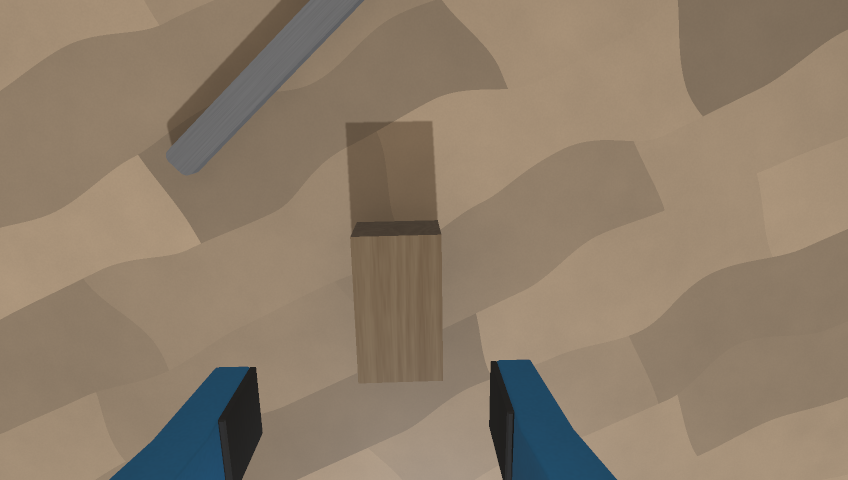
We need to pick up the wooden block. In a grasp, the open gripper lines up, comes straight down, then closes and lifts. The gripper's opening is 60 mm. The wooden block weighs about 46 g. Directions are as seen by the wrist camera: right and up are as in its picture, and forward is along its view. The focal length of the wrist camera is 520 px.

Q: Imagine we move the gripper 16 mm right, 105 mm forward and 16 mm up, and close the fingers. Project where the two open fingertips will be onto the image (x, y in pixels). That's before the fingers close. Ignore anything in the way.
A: (366, 296) and (495, 293)

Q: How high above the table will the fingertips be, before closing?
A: 15 mm

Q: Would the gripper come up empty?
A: Yes.
